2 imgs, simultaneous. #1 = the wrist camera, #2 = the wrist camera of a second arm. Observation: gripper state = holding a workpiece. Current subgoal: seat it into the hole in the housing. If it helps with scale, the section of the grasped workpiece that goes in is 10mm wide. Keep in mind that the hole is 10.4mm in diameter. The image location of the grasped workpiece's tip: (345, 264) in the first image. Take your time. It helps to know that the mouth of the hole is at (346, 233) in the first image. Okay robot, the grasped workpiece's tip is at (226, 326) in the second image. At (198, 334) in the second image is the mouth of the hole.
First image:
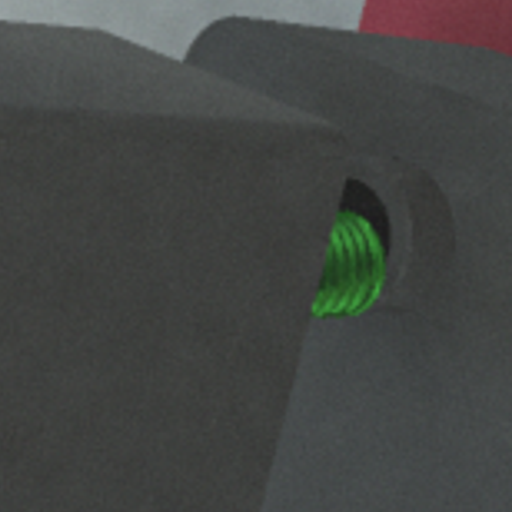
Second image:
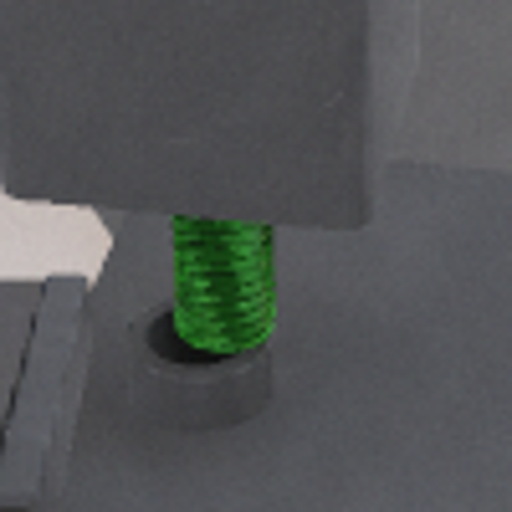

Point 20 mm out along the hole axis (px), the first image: (192, 228)
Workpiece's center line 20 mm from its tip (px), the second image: (220, 152)
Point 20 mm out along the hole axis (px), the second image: (192, 161)
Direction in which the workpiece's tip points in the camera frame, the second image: [0.00, 0.85, 0.53]
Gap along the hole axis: 0 mm
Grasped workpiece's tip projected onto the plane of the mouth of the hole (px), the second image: (226, 330)
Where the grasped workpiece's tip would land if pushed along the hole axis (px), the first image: (349, 264)

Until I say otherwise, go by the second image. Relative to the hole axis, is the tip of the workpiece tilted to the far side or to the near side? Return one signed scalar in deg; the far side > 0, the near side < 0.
0
